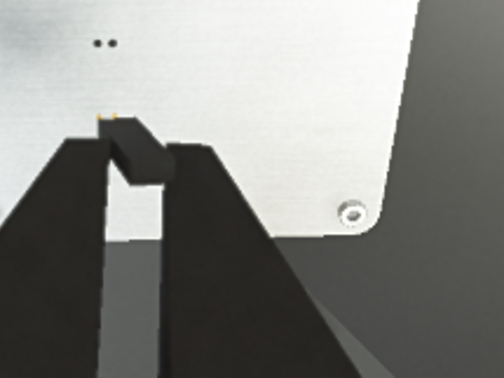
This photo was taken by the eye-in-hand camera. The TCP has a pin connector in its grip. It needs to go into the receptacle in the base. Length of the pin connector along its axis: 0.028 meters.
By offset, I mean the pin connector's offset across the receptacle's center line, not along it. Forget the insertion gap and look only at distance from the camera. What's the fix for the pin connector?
Move it toward the camera.
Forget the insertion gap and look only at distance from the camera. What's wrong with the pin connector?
Too far from the camera.
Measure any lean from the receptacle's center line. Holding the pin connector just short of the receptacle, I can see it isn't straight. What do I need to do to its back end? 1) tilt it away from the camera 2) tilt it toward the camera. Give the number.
1
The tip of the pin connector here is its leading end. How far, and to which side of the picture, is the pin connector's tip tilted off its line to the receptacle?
11° to the left
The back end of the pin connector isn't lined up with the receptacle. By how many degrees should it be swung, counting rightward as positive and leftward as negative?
-11°
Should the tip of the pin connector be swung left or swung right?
It should be swung right.
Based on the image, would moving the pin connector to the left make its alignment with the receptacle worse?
Yes
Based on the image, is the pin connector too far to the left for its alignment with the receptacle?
Yes
